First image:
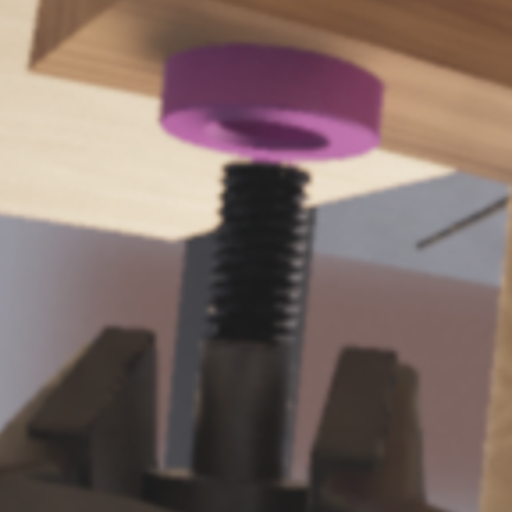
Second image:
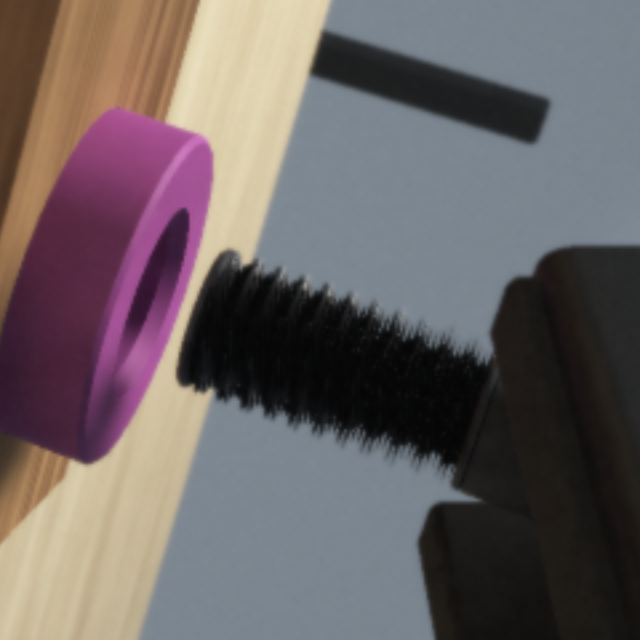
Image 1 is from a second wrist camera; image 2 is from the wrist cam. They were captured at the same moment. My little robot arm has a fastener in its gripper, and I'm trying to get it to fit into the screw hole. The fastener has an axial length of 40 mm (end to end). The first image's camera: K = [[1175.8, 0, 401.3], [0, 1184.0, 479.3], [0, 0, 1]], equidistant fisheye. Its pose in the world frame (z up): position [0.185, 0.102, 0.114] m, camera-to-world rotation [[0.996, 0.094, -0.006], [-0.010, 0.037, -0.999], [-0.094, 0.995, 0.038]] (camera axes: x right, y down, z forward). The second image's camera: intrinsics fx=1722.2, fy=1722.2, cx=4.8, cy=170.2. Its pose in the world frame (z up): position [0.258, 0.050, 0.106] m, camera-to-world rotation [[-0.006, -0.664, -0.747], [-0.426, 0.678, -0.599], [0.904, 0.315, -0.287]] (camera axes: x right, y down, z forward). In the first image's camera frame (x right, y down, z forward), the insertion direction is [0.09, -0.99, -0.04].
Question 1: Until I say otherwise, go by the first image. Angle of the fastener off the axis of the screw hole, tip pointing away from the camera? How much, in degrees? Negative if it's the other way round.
0

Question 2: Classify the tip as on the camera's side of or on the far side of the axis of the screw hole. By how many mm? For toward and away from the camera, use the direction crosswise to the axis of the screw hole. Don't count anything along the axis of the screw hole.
0 mm

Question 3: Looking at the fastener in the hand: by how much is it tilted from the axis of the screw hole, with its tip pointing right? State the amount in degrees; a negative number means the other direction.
0
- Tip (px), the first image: (266, 169)
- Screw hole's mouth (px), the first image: (267, 136)
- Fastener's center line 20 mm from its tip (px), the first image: (246, 363)
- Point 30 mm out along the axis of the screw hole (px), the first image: (237, 428)
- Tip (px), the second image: (201, 316)
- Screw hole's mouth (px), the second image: (152, 302)
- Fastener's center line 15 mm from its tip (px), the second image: (425, 396)
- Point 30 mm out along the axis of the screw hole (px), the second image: (608, 468)
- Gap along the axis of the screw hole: 3 mm
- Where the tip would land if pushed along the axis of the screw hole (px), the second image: (153, 298)
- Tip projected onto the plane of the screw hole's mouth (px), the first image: (270, 137)

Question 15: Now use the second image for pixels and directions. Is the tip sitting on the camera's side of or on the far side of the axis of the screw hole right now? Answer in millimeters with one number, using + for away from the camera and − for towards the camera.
0
